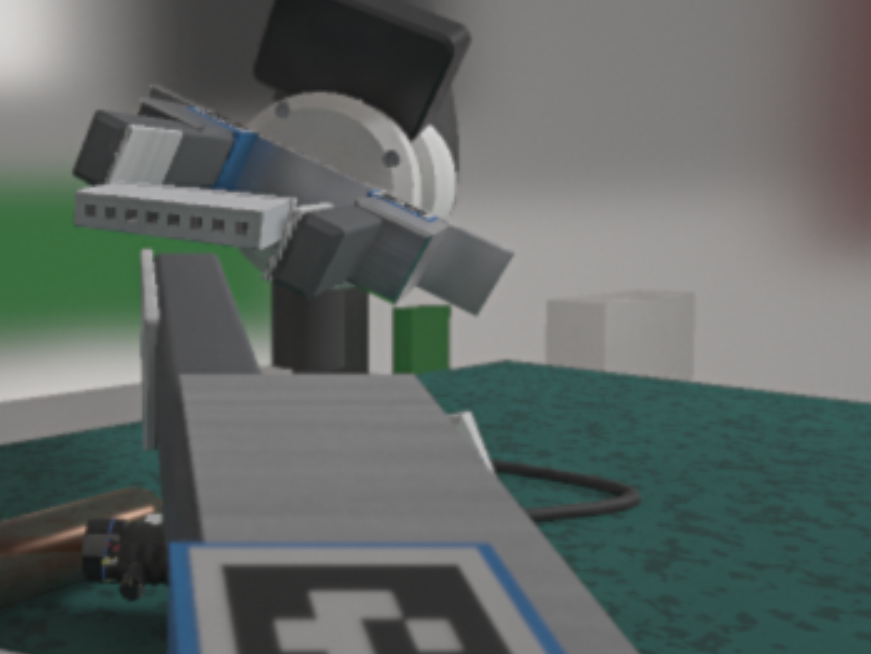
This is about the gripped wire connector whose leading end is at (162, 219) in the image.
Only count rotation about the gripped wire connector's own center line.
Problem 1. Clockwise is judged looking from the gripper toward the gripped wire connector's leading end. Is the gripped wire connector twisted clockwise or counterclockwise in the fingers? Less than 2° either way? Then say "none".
Clockwise

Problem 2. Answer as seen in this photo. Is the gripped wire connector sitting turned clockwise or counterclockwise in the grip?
Counterclockwise

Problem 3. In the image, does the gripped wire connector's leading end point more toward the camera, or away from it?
Toward

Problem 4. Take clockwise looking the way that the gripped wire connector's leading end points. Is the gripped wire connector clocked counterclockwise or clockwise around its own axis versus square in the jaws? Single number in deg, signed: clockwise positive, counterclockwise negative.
20
